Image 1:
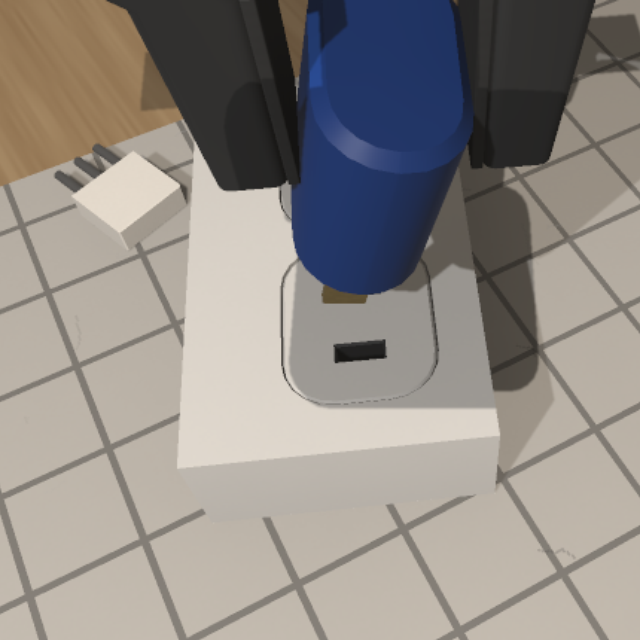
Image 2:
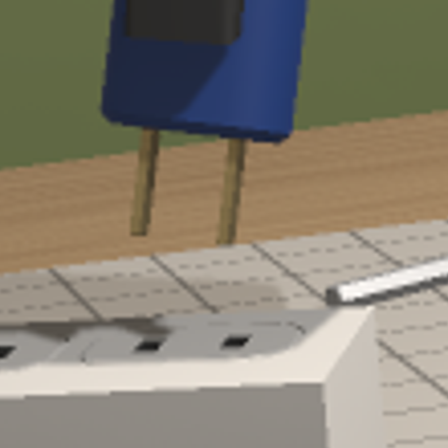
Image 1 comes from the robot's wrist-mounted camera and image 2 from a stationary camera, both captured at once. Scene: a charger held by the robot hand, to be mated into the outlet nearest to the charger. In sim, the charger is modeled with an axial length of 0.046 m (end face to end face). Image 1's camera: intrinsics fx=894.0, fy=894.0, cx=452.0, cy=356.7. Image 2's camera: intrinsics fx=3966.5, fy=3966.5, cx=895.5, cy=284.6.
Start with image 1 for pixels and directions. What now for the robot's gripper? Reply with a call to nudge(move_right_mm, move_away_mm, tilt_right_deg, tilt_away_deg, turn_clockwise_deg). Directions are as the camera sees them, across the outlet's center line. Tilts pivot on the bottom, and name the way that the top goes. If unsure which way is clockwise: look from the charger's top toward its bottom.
nudge(1.0, 0.0, -11, 11, 0)
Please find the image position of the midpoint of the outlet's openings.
[357, 318]
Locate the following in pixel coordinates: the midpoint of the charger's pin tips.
[341, 261]
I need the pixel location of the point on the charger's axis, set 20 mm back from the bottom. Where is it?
[359, 188]
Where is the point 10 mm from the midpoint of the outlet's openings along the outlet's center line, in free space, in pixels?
[351, 282]
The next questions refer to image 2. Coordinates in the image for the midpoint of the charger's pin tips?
[181, 241]
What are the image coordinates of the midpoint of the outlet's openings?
[192, 343]
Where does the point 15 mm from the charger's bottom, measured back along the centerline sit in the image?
[194, 138]
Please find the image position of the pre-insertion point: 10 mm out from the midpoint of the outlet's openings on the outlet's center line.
[185, 277]
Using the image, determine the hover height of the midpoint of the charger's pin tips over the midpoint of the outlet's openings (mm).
16
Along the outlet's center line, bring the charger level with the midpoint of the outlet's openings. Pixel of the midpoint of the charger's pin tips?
[191, 345]
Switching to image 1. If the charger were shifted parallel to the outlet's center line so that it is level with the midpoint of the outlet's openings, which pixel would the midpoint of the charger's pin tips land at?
[351, 319]
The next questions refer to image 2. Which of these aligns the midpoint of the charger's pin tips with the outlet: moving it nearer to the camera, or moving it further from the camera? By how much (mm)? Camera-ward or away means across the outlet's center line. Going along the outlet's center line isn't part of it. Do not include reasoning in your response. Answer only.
1 mm further
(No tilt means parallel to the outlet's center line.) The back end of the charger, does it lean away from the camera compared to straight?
Yes
